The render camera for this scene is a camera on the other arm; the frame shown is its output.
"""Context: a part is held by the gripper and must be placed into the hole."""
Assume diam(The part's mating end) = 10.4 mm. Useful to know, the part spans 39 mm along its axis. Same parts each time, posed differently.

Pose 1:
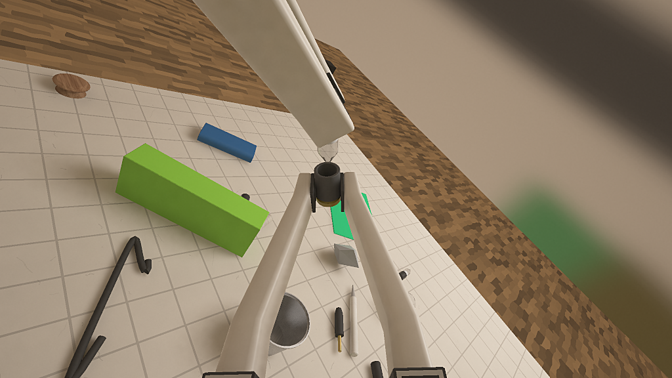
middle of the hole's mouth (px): [327, 169]
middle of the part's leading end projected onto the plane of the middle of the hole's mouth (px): [328, 174]
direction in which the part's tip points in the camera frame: [-0.02, 0.55, 0.84]

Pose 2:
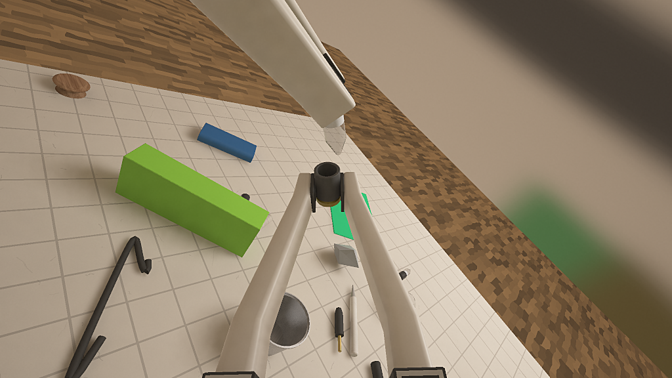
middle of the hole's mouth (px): [327, 169]
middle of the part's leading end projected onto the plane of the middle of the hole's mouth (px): [338, 174]
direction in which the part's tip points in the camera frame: [0.13, 0.70, 0.71]

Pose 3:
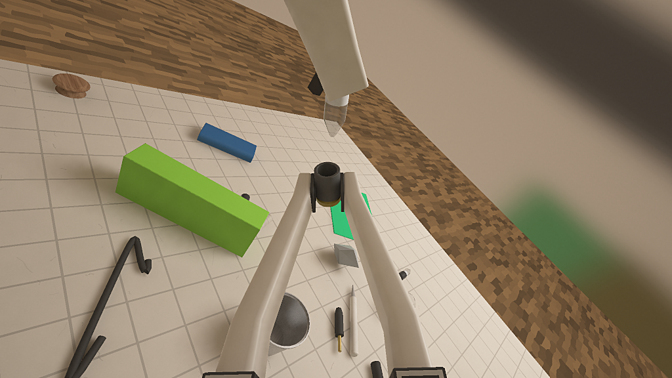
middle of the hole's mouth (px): [327, 169]
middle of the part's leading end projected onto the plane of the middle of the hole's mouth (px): [333, 171]
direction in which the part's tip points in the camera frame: [-0.12, 0.72, 0.69]

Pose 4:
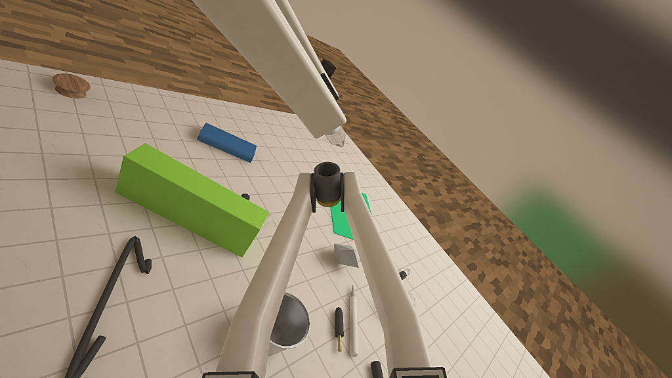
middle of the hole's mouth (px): [327, 169]
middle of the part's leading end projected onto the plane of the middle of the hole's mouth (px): [341, 149]
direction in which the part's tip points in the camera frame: [0.31, 0.40, 0.86]

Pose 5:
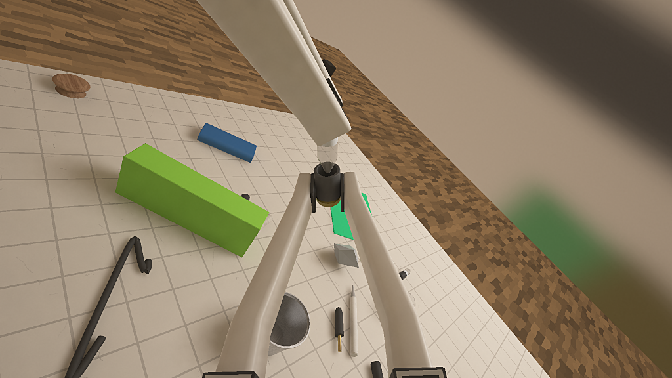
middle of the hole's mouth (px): [327, 169]
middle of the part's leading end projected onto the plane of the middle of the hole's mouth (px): [327, 174]
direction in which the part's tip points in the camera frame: [-0.01, 0.76, 0.65]

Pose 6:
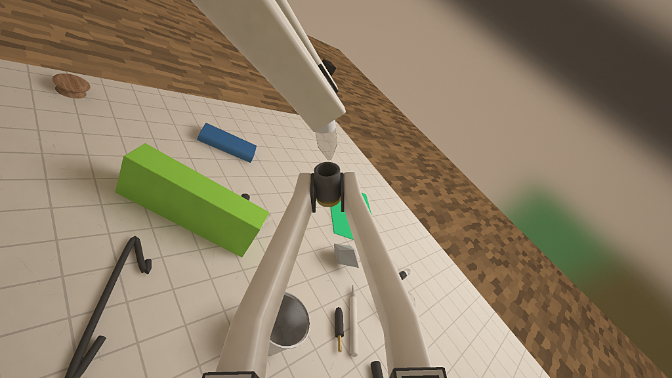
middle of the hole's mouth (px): [327, 169]
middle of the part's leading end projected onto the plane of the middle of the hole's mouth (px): [330, 169]
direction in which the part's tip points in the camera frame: [0.09, 0.74, 0.66]

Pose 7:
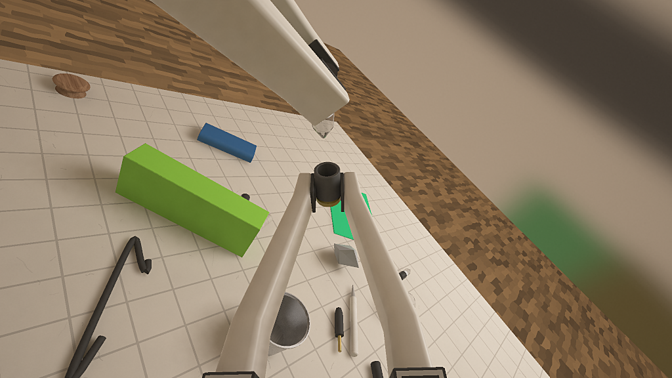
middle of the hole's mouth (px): [327, 169]
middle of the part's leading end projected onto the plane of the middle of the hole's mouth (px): [325, 172]
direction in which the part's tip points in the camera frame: [-0.02, 0.46, 0.89]

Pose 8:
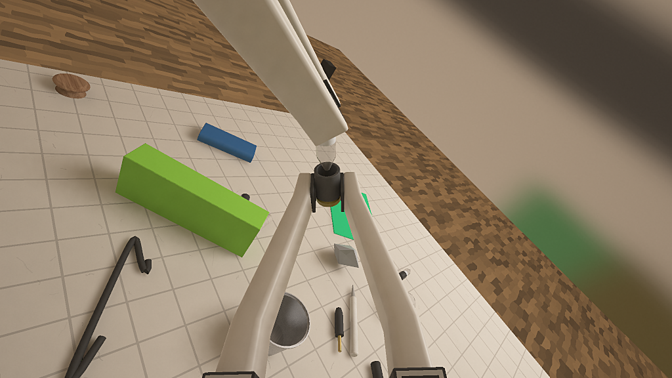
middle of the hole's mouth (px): [327, 169]
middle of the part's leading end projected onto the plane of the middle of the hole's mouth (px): [327, 169]
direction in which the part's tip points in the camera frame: [0.02, 0.73, 0.68]
